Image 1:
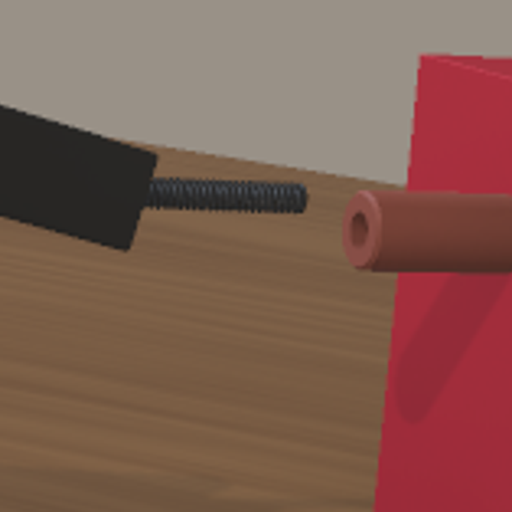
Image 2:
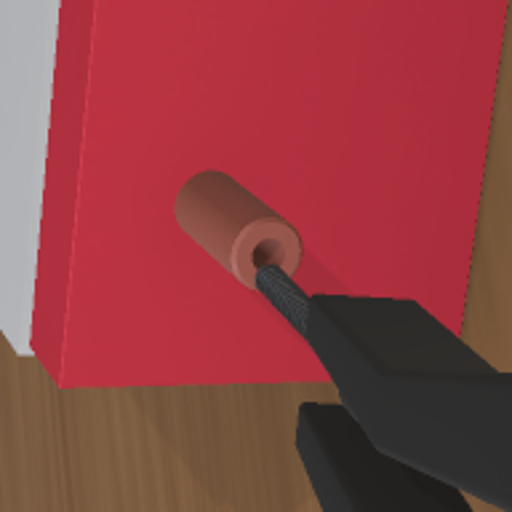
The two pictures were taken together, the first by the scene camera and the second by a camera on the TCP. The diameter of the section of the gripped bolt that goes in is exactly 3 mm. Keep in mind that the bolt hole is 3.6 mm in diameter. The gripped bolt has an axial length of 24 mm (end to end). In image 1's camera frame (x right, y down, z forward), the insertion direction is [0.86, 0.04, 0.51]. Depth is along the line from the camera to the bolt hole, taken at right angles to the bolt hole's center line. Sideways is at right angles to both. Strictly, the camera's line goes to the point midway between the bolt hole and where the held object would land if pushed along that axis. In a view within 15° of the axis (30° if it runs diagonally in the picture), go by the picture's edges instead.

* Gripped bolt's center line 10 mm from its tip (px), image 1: (201, 194)
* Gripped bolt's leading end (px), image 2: (267, 277)
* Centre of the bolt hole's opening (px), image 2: (268, 255)
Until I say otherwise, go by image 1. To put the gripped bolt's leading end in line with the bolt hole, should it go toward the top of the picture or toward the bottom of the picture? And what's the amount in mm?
Down, 2.8 mm
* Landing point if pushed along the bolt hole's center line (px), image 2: (241, 254)
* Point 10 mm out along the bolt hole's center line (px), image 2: (311, 291)
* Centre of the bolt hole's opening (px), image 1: (358, 230)
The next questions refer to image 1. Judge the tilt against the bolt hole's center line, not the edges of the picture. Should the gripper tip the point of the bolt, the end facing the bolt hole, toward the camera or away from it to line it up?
Away from it
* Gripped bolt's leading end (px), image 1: (301, 198)
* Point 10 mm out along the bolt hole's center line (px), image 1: (263, 228)
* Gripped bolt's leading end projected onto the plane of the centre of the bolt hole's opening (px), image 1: (362, 200)
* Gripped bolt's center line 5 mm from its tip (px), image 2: (289, 299)
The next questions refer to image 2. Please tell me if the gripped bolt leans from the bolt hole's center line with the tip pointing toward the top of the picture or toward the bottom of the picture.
Up
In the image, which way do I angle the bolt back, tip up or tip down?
Tip down
